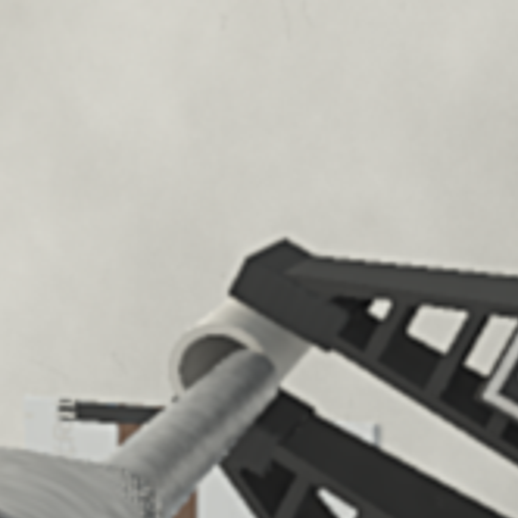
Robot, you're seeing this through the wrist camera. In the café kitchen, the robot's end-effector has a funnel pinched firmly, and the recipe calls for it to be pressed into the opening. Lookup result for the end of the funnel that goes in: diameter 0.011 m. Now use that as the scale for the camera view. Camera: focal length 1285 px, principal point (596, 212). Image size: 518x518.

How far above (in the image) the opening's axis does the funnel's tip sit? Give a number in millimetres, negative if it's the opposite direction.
0

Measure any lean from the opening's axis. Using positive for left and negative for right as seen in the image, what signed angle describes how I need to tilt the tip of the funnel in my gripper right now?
3.9°

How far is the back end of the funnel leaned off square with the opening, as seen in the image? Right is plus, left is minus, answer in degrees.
-3.9°

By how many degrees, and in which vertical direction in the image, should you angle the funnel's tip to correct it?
3.6° down

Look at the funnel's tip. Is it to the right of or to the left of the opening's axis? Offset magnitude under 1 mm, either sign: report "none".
right

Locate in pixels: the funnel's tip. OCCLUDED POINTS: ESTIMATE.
(250, 377)

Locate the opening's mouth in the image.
(218, 373)

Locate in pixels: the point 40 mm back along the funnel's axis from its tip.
(121, 505)

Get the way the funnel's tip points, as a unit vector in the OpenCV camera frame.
[0.12, -0.25, 0.96]

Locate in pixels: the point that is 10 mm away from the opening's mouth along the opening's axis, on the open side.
(194, 395)

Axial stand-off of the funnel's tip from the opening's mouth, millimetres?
1 mm

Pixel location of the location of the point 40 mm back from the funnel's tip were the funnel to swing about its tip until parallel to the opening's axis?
(141, 486)
